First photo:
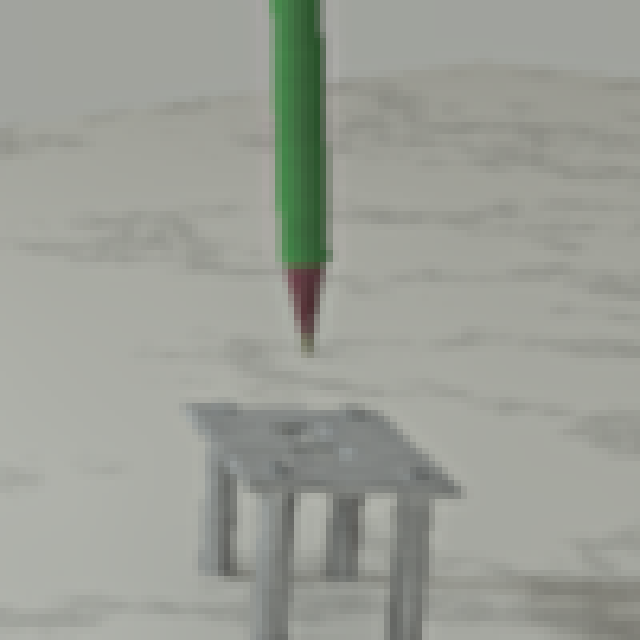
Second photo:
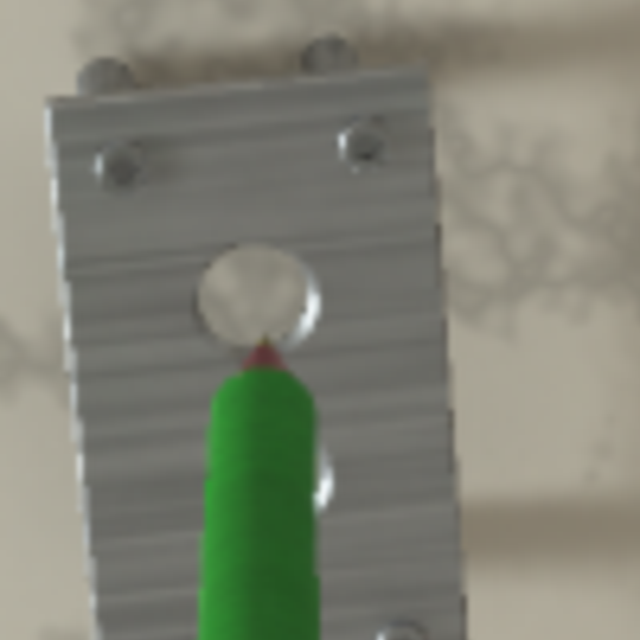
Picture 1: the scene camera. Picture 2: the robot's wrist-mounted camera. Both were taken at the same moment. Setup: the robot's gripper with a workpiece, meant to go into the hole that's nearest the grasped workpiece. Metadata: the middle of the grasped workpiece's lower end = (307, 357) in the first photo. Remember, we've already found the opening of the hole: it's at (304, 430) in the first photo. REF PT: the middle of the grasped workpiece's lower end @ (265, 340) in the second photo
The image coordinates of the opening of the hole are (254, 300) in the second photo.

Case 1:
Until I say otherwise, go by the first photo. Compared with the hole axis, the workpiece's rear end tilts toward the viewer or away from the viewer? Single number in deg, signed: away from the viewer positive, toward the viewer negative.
-4

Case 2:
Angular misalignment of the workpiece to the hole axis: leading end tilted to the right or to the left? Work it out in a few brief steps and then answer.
Leading end at (307, 357)
50 mm back along its center line: (297, 25)
If it were straight, that would be at (330, 22)
The difference has a component of 32.1 px to the left
At about 7.08 px/mm, that's 32.1 / 7.08 = 4.5 mm
Its rear end leans asin(4.5 / 50) = 5° that way, so its leading end points to the right
Answer: Right
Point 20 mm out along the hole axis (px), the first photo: (313, 297)
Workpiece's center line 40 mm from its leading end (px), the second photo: (259, 568)
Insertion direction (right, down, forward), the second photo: [-0.11, -0.22, 0.97]
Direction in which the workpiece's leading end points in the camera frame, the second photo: [-0.01, -0.28, 0.96]
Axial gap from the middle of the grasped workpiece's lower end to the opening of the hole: 10.9 mm
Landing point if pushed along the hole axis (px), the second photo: (252, 297)
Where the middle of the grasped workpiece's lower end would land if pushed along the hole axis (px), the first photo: (303, 429)

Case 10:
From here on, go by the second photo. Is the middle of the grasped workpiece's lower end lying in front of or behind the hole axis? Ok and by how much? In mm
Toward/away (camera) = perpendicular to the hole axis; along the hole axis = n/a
In front, 0.3 mm

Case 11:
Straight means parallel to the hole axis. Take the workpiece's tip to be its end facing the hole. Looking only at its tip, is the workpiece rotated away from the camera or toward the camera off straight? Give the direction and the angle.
Toward the camera, 2°

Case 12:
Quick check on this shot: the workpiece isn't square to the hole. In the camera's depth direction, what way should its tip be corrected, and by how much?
Away from the camera, 2°
